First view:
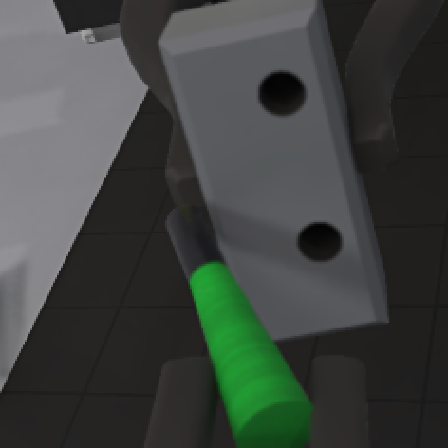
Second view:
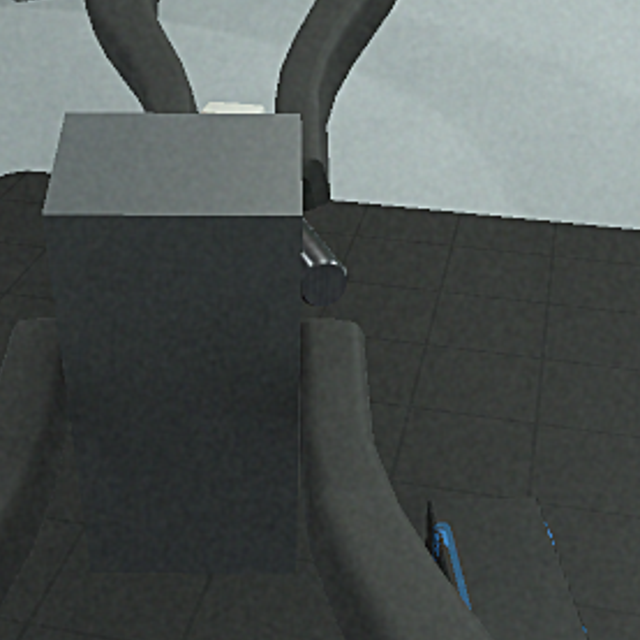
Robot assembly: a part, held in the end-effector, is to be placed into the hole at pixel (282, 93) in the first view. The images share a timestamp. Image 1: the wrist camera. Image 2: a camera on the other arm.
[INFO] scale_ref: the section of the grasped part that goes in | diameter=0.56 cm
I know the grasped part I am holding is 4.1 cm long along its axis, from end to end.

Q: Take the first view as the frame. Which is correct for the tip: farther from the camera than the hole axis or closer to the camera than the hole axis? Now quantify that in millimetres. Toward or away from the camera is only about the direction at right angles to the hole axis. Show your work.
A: The first view: tip at (184, 219), hole at (282, 93)
The second view: tip at (324, 285), hole at (148, 186)
Let g be the gap along the axis, d the offset away from the first view's camera, and s the offset to the right in the first view
s ≈ -9.4 mm
In the first view it looks 19.2 mm out along the axis: 0.34 g + 0.94 d + 0.09 s = 19.2
In the second view it looks -7.9 mm out along the axis: 0.64 g - 0.63 d - 0.44 s = -7.9
Solving: g = 1.6 mm, d = 20.7 mm
Final answer: farther, 20.7 mm
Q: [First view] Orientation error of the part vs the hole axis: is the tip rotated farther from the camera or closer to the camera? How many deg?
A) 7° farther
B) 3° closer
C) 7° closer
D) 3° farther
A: C
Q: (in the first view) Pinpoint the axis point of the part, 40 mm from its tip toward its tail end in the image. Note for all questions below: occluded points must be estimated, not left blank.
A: (275, 427)
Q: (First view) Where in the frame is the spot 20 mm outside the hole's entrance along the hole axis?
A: (274, 151)
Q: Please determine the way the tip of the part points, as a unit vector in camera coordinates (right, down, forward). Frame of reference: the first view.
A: [-0.34, -0.55, 0.76]
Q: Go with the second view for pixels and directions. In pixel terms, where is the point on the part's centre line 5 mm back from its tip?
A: (308, 264)
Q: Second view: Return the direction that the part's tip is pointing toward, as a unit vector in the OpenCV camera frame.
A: [0.30, 0.32, -0.90]
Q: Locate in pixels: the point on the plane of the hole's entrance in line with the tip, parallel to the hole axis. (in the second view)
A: (325, 296)
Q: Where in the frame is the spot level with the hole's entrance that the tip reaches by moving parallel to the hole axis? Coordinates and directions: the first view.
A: (185, 214)
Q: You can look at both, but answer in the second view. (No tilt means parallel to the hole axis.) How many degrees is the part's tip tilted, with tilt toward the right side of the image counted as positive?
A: 17°
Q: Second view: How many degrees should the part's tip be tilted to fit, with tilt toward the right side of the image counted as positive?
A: -17°
